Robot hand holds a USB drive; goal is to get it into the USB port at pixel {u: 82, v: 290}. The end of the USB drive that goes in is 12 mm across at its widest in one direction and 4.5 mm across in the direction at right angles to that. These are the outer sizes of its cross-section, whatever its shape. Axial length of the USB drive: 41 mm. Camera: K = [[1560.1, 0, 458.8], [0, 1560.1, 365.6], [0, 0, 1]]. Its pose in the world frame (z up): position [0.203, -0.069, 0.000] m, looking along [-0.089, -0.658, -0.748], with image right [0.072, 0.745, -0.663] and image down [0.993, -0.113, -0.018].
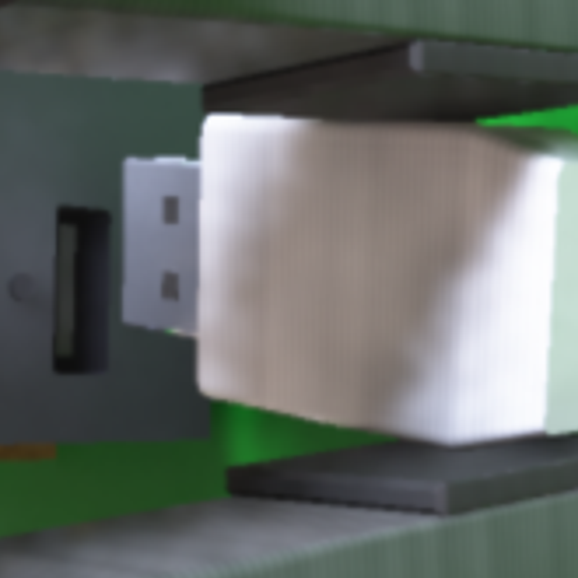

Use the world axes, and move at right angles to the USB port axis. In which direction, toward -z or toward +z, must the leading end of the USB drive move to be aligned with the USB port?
+z

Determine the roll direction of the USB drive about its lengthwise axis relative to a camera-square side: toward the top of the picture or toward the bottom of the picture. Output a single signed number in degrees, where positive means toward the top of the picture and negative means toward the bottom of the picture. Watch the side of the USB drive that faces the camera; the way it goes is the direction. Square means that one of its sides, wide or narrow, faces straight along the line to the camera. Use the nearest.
-7

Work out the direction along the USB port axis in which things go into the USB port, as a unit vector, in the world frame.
[-0.12, -0.99, 0.00]

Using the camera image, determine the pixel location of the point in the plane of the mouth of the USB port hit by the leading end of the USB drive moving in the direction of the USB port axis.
(114, 243)

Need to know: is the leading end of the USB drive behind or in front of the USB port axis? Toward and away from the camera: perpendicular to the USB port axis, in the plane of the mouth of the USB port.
behind

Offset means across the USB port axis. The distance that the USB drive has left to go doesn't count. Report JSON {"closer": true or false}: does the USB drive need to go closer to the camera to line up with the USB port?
{"closer": true}

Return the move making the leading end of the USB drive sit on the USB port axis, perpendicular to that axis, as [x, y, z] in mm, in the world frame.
[3.7, -0.5, 2.7]

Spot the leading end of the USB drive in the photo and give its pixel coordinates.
(147, 241)

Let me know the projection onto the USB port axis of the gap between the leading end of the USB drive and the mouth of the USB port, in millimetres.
4.0

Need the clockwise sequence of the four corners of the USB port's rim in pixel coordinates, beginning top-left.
(56, 204), (111, 210), (107, 375), (52, 374)

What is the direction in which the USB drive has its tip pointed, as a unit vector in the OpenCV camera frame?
[-0.74, -0.13, 0.66]

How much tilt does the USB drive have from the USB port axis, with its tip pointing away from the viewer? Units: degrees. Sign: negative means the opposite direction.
1

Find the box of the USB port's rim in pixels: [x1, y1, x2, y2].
[52, 204, 111, 375]

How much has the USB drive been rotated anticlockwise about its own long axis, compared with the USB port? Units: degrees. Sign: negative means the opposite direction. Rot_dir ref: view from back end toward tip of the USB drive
6

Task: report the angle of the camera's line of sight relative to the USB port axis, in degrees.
35
